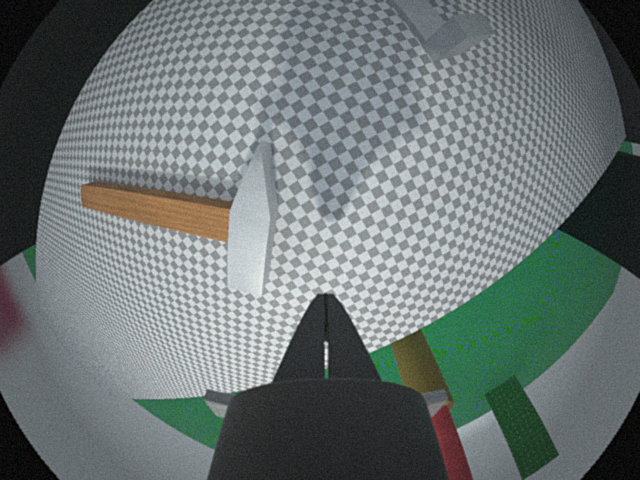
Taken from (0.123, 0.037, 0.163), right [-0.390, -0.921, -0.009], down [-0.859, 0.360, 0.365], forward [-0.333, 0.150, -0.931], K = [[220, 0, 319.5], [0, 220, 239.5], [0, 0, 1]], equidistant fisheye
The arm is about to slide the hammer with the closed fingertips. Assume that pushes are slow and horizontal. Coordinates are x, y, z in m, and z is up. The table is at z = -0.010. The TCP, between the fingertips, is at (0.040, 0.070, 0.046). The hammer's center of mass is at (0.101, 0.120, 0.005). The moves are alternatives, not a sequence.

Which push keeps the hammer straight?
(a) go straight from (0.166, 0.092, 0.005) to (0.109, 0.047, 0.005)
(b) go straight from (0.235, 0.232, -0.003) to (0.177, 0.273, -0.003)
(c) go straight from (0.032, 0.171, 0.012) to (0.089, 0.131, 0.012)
(c)

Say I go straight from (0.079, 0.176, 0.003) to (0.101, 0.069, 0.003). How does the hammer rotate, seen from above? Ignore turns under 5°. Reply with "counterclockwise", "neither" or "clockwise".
counterclockwise

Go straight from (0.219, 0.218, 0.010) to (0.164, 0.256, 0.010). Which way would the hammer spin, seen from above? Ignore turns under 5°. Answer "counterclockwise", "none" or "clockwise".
counterclockwise

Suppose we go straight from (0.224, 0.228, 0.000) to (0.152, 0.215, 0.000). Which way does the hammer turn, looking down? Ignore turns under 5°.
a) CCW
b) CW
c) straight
a
